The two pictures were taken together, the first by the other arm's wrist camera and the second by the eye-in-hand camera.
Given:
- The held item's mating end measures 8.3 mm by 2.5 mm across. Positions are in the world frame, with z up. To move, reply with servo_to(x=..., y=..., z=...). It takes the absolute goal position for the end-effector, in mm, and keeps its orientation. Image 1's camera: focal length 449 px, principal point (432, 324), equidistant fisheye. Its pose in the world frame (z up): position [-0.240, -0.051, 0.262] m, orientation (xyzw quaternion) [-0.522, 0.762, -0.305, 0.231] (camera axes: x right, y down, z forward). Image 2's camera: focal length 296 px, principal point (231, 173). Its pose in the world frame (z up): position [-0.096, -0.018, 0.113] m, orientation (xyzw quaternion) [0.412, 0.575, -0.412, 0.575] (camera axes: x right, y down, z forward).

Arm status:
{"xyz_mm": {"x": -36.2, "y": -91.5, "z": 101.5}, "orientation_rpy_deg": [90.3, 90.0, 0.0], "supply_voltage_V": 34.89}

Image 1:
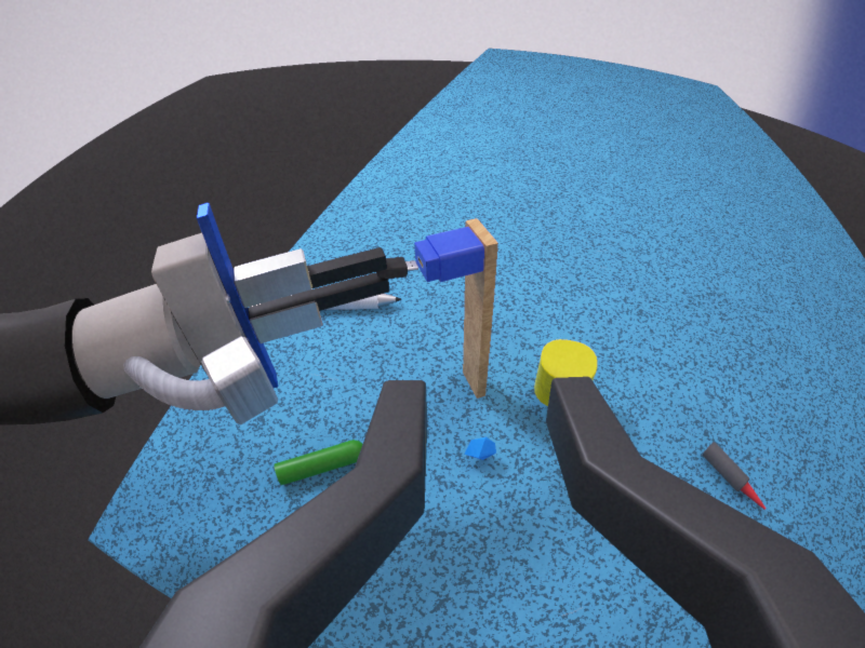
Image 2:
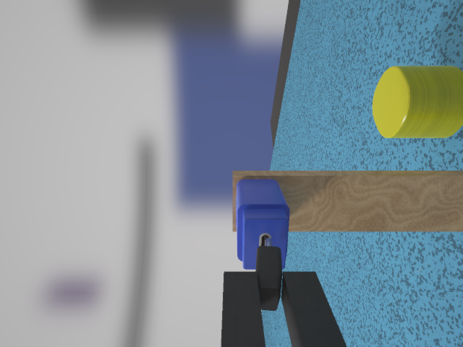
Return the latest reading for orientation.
[90.3, 90.0, 0.0]
